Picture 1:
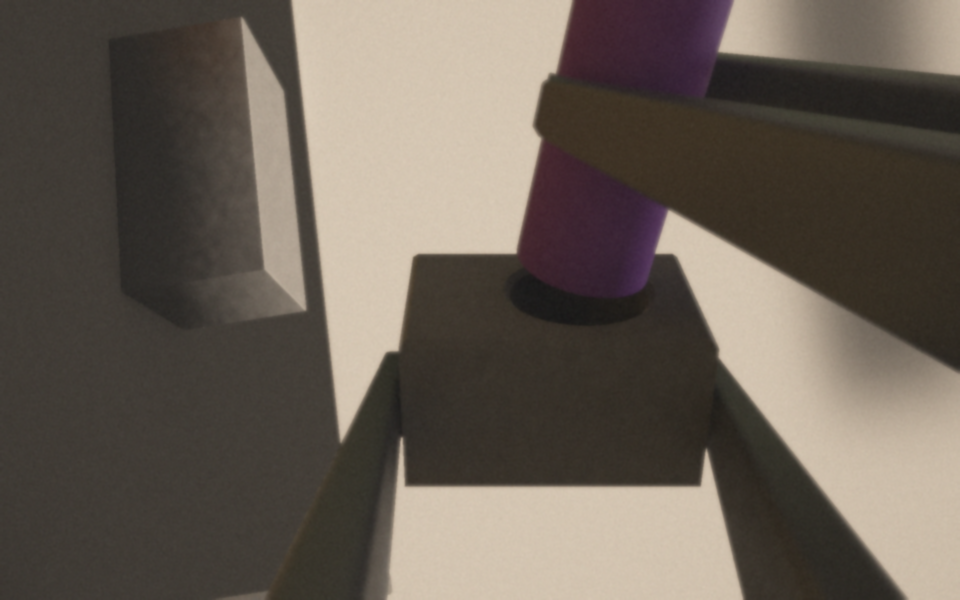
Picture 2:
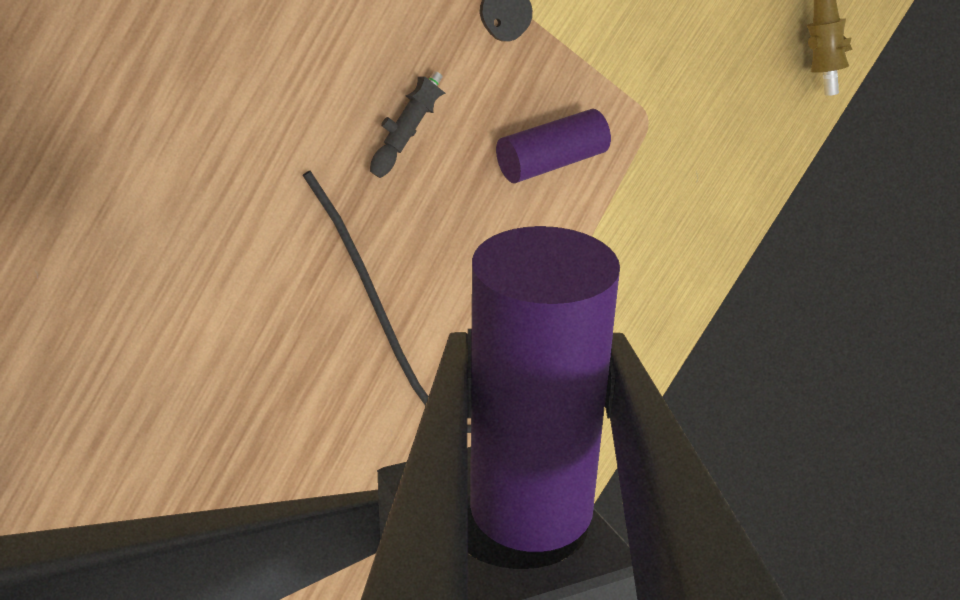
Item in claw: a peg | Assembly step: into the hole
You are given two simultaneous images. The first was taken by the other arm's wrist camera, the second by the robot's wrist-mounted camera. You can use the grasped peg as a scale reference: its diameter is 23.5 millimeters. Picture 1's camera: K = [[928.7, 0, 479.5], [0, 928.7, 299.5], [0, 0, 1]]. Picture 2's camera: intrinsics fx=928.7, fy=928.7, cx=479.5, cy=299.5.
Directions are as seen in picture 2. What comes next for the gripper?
Tilt the peg's back end 11 degrees farther from the camera, pivoting on its leading end. Shift the peg 2 mm left and 1 mm closer to the camera. Then guide it straight in.
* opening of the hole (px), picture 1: (578, 289)
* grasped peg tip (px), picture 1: (581, 262)
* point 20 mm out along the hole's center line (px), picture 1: (584, 181)
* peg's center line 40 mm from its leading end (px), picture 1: (641, 37)
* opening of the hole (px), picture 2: (518, 523)
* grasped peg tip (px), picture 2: (531, 503)
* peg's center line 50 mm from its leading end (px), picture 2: (544, 284)
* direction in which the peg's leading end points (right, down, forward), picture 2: [-0.01, 0.83, 0.56]
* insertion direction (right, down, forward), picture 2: [-0.01, 0.92, 0.39]
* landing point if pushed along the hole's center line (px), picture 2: (531, 522)
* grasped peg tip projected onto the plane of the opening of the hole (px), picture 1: (580, 283)
